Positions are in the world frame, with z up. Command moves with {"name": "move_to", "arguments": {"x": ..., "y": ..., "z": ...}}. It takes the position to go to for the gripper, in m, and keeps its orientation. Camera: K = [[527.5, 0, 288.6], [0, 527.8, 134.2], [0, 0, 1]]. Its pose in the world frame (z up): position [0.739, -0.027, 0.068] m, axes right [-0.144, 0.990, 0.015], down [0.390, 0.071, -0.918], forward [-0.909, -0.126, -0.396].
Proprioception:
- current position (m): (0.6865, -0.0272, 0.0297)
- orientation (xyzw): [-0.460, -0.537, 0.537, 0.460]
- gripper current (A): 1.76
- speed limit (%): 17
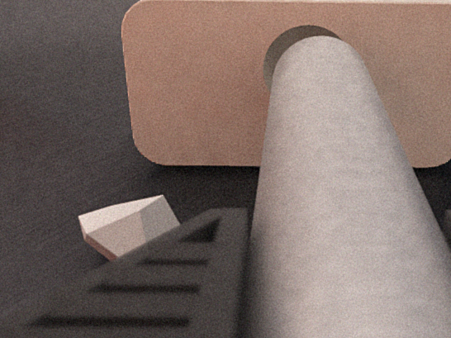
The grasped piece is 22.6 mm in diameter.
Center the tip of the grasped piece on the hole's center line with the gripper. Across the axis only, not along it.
{"name": "move_to", "arguments": {"x": 0.6869, "y": -0.0296, "z": 0.0294}}
